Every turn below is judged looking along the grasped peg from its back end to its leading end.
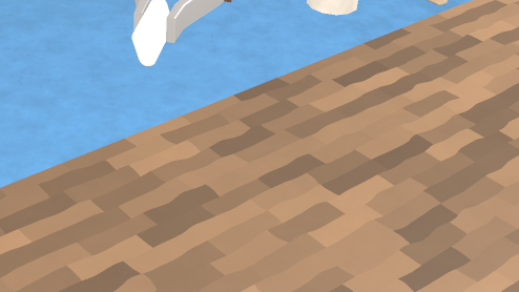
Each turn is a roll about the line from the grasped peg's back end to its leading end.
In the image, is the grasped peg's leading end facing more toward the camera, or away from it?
toward
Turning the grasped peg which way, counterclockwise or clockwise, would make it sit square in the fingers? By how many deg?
counterclockwise, 18°
